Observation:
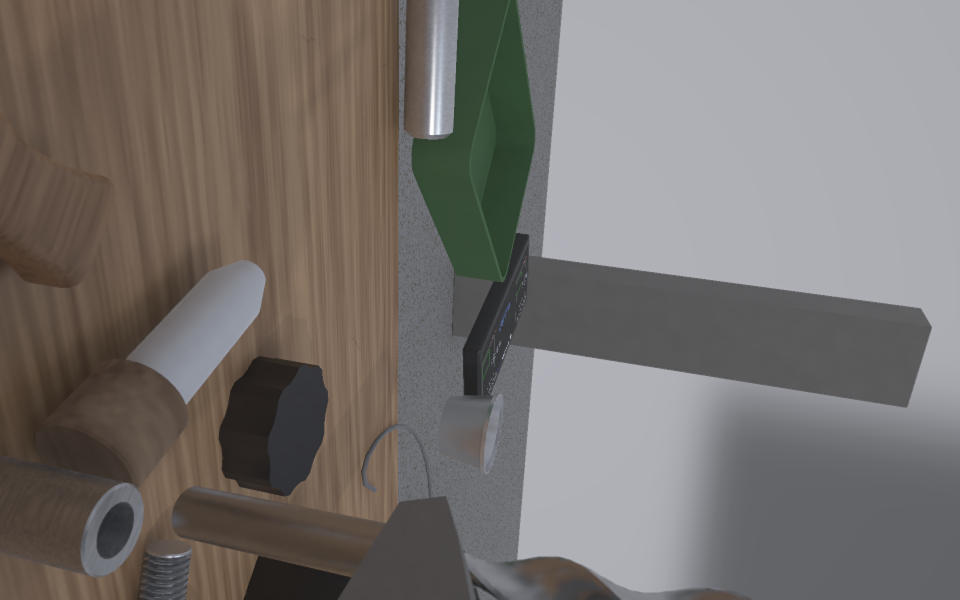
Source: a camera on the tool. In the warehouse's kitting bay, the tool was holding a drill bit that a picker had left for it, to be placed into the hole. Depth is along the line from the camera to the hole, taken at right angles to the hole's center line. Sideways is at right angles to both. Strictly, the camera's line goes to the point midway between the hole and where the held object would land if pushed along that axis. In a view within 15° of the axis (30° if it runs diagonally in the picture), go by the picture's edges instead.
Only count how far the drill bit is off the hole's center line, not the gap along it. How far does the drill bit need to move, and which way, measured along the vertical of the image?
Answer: 5 mm toward the bottom

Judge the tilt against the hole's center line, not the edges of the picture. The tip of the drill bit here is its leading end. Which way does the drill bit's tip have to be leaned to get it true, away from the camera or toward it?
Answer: Toward

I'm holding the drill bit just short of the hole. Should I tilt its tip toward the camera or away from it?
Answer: Toward the camera.

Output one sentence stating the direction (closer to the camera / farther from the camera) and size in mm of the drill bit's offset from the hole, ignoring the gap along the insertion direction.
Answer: The drill bit is 3 mm farther from the camera.
